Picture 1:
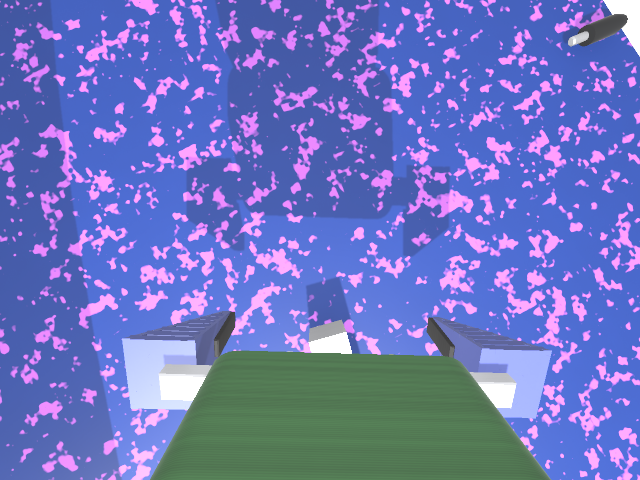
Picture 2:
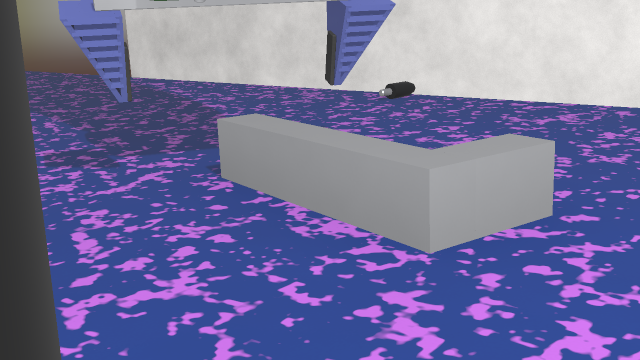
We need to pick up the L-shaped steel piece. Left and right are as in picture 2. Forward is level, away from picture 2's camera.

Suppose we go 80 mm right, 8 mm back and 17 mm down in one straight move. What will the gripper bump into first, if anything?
The L-shaped steel piece
